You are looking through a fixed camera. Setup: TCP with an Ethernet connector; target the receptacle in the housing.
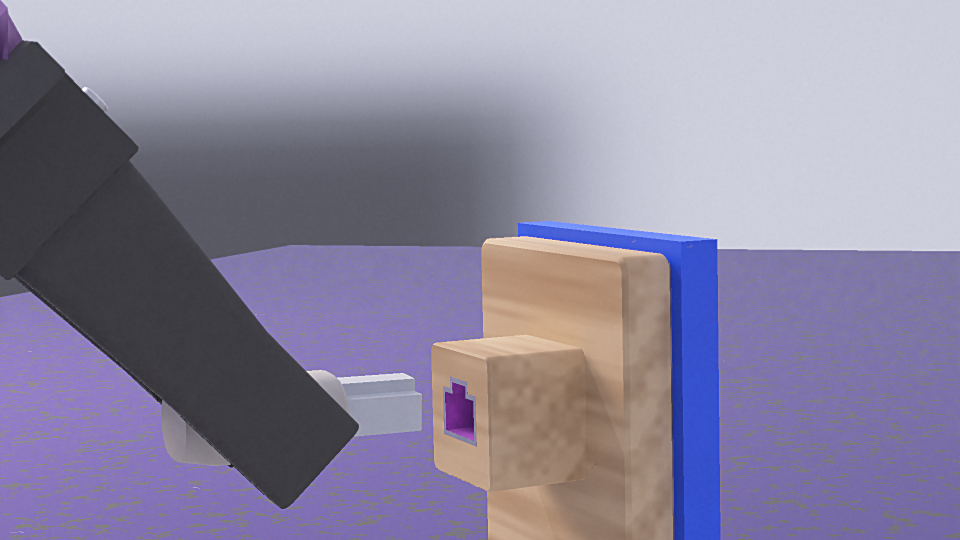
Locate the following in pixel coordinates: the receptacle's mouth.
(459, 415)
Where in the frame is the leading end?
(409, 405)
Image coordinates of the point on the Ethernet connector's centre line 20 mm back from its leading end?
(305, 413)
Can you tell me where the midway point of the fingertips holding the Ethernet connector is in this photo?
(284, 441)
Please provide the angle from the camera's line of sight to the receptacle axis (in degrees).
66
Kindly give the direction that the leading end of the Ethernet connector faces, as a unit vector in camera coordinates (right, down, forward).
[0.89, -0.04, 0.45]
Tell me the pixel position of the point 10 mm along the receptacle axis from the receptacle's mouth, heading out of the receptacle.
(409, 421)
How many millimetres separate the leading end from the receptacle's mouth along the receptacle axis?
10.5 mm
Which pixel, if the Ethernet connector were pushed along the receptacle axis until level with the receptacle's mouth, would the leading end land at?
(461, 399)
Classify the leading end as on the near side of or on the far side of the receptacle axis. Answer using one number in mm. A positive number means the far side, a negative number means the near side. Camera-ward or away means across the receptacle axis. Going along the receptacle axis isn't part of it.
-1.7
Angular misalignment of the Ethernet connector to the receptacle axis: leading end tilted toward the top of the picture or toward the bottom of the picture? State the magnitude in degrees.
1° down
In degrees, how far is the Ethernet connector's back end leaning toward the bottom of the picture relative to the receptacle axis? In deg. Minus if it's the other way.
-1
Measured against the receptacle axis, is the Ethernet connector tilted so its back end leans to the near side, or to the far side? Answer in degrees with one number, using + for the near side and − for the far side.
1
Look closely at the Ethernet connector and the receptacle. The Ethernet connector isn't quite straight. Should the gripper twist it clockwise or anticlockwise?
anticlockwise
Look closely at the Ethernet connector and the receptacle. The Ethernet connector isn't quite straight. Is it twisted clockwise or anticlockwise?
clockwise
